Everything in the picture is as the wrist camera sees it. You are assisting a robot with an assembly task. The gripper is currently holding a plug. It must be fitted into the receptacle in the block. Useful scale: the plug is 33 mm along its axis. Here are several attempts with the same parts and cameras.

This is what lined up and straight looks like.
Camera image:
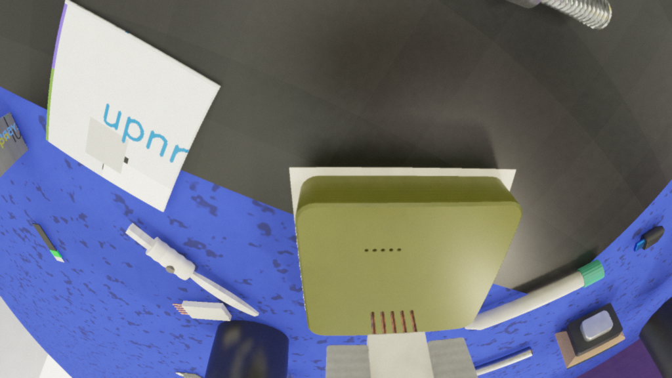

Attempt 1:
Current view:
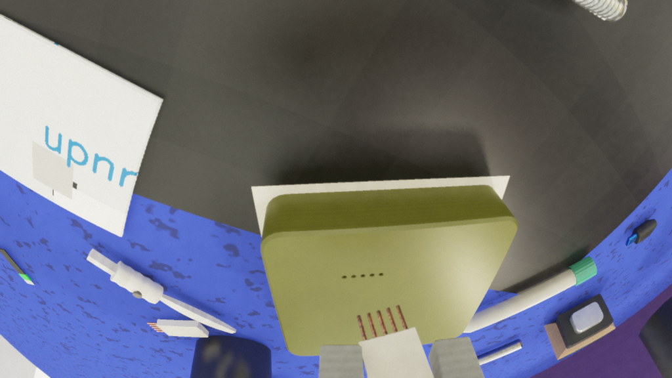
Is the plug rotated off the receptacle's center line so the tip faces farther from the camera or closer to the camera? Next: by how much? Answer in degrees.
5 degrees closer

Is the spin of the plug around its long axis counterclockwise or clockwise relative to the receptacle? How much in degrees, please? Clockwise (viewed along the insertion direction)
6 degrees counterclockwise

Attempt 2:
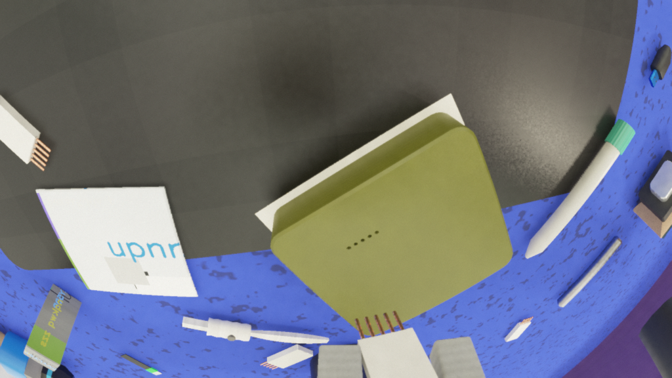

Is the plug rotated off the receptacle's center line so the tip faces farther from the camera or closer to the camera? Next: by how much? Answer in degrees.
2 degrees farther

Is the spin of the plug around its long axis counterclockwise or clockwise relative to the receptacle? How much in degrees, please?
32 degrees clockwise

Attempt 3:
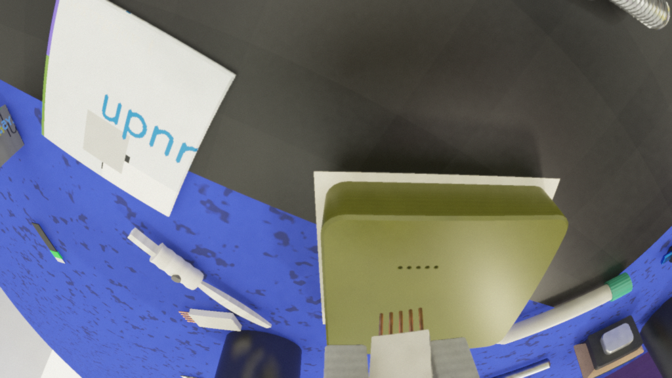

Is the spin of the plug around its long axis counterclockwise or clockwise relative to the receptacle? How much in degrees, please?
19 degrees counterclockwise

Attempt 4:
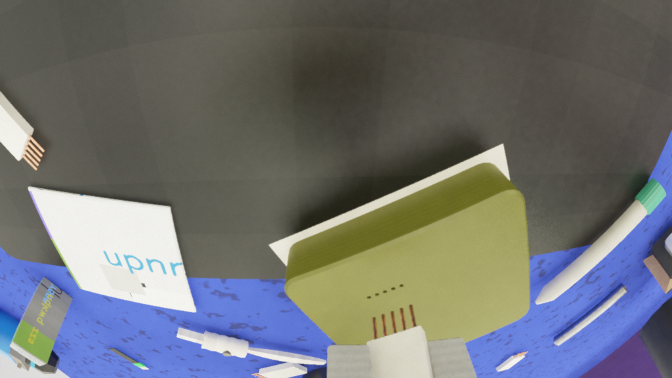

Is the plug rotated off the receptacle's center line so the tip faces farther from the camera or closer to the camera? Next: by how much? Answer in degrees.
0 degrees

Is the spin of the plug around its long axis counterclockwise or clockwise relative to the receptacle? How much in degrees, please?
2 degrees counterclockwise

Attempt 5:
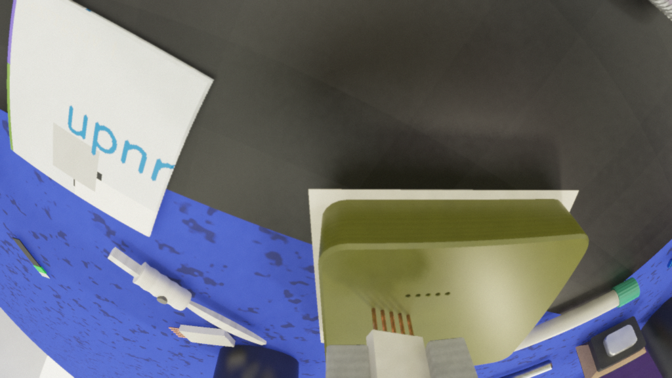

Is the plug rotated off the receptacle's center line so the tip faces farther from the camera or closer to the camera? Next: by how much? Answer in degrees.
2 degrees farther

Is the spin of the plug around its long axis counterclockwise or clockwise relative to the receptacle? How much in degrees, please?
21 degrees clockwise

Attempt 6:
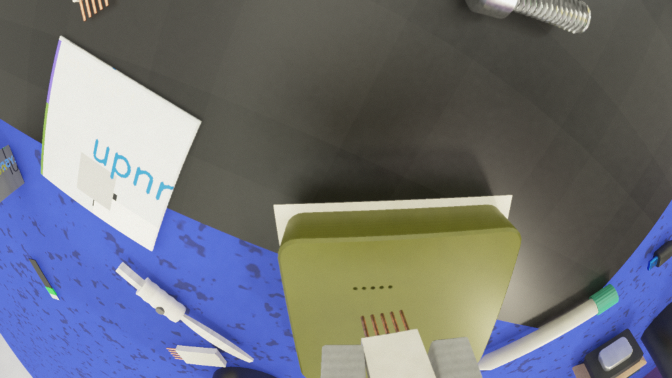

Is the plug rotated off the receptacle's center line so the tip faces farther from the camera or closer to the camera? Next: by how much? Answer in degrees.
7 degrees closer

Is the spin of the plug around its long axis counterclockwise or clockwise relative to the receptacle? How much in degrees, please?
1 degree clockwise

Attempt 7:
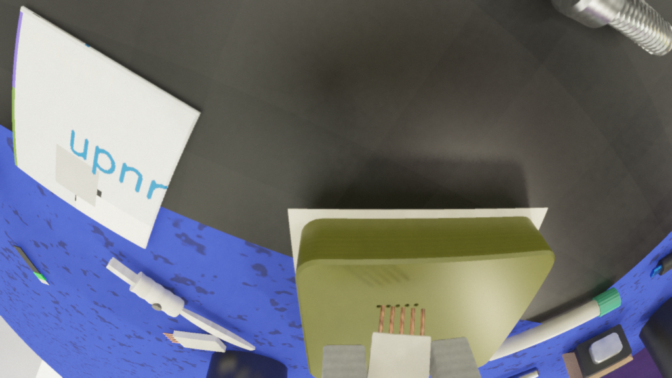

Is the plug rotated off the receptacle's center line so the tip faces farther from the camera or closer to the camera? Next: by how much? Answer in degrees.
13 degrees closer

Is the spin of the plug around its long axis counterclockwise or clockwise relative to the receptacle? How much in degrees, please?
1 degree counterclockwise
